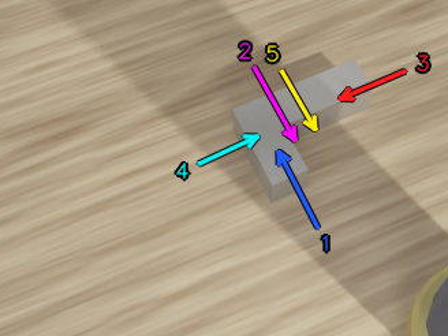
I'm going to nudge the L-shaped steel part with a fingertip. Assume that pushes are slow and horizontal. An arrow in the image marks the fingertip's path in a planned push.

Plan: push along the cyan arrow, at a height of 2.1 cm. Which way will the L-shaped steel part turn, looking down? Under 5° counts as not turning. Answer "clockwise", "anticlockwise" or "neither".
neither
